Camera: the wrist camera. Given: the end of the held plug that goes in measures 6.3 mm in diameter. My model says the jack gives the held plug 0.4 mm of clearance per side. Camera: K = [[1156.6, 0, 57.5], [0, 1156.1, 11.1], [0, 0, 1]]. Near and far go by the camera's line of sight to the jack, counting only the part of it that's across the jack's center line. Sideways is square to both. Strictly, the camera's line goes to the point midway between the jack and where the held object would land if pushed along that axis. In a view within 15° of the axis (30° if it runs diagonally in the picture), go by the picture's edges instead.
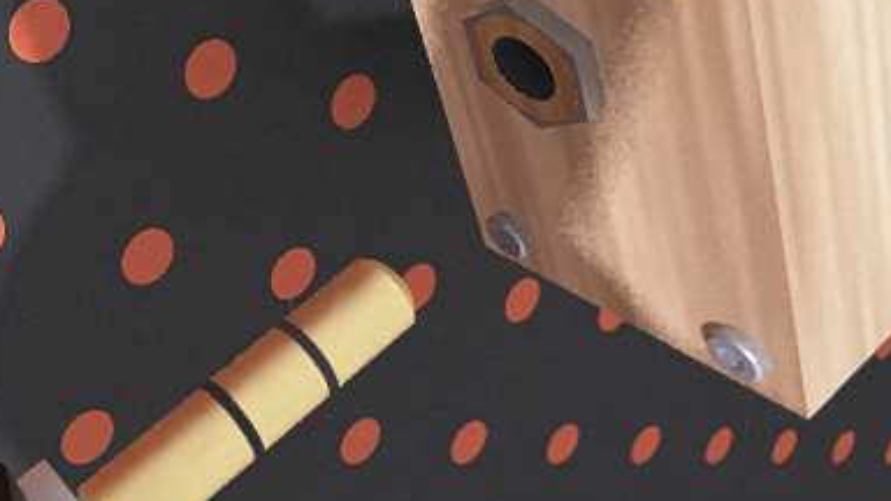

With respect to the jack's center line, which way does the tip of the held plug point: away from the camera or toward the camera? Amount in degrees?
0°

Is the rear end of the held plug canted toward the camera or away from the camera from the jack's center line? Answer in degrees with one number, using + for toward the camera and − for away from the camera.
0

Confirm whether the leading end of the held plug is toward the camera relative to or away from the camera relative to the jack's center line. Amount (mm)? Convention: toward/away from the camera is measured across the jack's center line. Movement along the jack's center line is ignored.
6.1 mm toward

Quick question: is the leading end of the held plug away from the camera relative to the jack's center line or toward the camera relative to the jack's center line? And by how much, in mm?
6.1 mm toward
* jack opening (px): (523, 68)
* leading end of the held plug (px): (392, 284)
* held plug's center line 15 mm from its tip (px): (250, 403)
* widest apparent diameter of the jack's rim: 80 px
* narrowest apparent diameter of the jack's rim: 42 px
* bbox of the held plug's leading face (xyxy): [371, 261, 413, 307]
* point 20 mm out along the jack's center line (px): (366, 193)
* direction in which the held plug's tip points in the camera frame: [0.80, -0.53, 0.28]
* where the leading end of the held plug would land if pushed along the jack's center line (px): (610, 102)
